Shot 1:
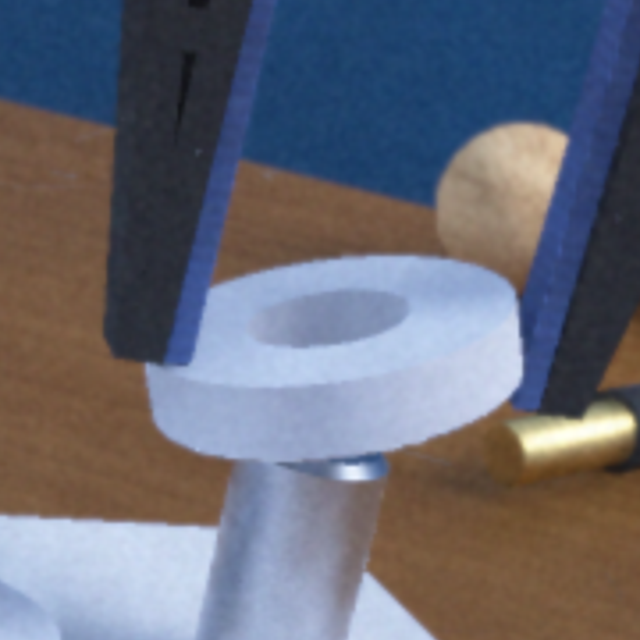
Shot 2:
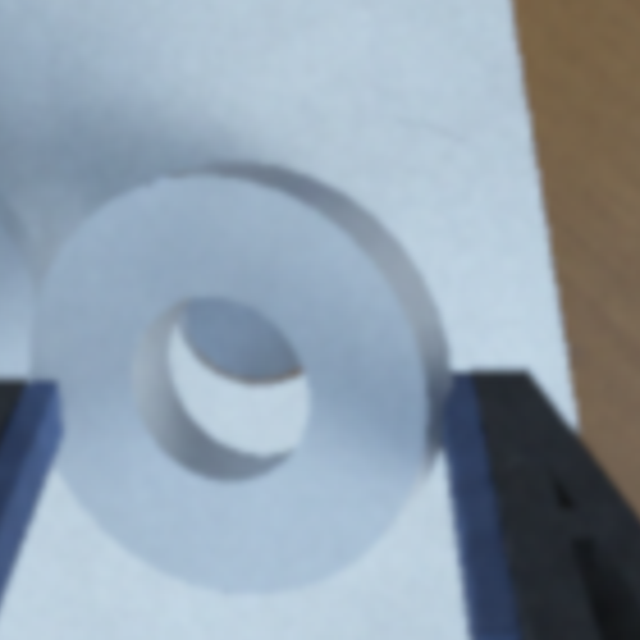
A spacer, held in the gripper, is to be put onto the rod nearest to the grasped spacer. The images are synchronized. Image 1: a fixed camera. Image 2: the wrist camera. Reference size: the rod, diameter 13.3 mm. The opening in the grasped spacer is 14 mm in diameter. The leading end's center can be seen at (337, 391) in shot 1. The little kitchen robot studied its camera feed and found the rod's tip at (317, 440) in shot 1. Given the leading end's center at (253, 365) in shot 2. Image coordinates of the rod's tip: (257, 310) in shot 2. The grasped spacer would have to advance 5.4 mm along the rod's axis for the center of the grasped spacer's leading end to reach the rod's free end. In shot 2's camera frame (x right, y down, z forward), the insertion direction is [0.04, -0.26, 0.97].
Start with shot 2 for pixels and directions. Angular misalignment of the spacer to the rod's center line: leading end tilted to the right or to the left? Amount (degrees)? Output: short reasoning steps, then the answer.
Leading end at (253, 365)
10 mm back along its center line: (198, 404)
If it were straight, that would be at (246, 411)
The difference has a component of 48.6 px to the left
At about 14.24 px/mm, that's 48.6 / 14.24 = 3.4 mm
Its tail end leans asin(3.4 / 10) = 20° that way, so its leading end points to the right
=> right, 20 degrees
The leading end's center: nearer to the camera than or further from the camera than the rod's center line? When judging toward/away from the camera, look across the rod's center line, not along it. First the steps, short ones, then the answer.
Shot 2: leading end at (253, 365), rod at (257, 310)
Shot 1: leading end at (337, 391), rod at (317, 440)
Let g be the gap along the axis, d the offset away from shot 2's camera, and s the offset to the right in shot 2
s ≈ 0.3 mm
In shot 2 it looks 4.2 mm out along the axis: 0.29 g + 0.96 d = 4.2
In shot 1 it looks 4.4 mm out along the axis: 0.95 g - 0.3 d + 0.04 s = 4.4
Solving: g = 5.5 mm, d = 2.7 mm
=> further
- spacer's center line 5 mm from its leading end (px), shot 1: (330, 335)
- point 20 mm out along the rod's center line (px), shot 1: (370, 215)
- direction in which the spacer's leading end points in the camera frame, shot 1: [0.13, 0.87, 0.47]
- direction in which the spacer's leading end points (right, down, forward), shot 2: [0.38, -0.21, 0.90]
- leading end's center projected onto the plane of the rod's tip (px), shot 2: (256, 343)
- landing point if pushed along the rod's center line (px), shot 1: (323, 451)
